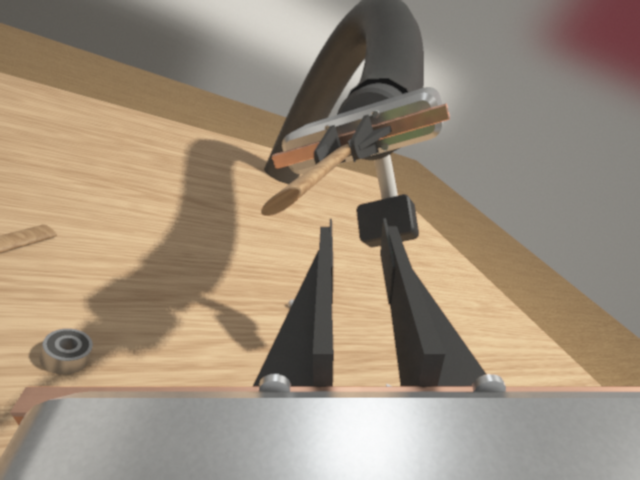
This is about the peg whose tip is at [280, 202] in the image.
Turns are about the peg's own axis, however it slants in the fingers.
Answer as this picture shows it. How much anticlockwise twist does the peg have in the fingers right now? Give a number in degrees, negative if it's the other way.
16
